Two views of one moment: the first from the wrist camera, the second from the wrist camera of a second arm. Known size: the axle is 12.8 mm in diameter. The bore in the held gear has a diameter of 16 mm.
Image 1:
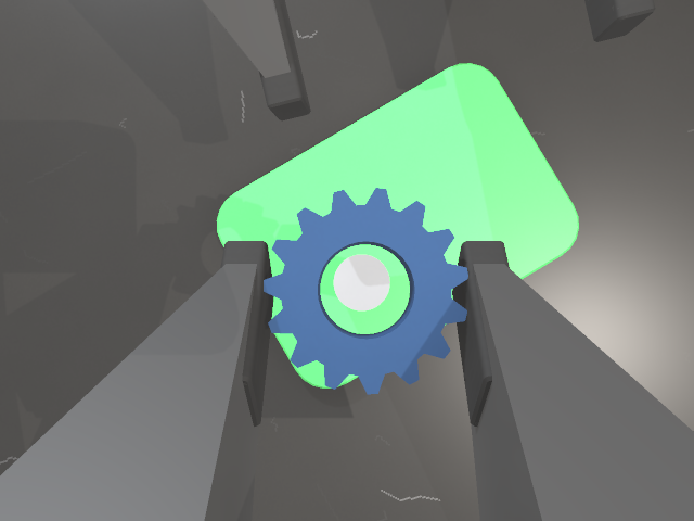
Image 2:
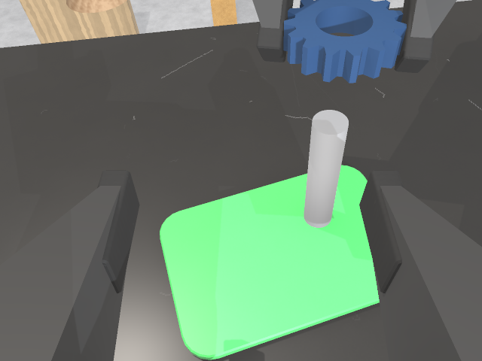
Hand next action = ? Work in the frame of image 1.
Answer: It's lined up and straight, so slide it straight on.
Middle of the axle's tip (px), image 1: (361, 282)
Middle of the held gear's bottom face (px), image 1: (365, 289)
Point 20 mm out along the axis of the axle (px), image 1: (363, 282)
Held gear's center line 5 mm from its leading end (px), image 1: (365, 289)
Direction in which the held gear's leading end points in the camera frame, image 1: [0.00, 0.04, 1.00]
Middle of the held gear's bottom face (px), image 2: (340, 47)
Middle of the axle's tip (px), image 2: (330, 121)
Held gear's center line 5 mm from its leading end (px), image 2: (342, 32)
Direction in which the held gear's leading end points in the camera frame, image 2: [0.07, 0.62, 0.78]
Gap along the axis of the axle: 29.4 mm
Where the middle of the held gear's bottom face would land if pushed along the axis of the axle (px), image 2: (330, 119)
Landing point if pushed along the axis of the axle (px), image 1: (362, 287)
